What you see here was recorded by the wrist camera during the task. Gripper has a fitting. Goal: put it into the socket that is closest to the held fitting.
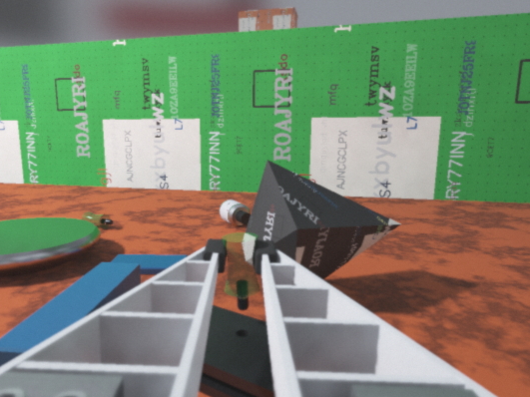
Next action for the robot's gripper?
Swing the fitting's top 2.6° to the right, pivoting on its bottom. Shift the fitting 8 mm toward the viewer. Then push it straight in.

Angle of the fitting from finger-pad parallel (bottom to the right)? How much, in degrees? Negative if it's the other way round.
4.1

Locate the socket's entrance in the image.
(242, 333)

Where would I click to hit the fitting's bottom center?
(243, 308)

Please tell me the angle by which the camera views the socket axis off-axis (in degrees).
61.2°

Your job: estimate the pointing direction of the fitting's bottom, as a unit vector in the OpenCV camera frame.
[0.05, 0.98, 0.19]

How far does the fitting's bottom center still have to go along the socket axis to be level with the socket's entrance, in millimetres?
6 mm

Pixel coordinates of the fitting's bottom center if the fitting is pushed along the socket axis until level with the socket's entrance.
(243, 322)
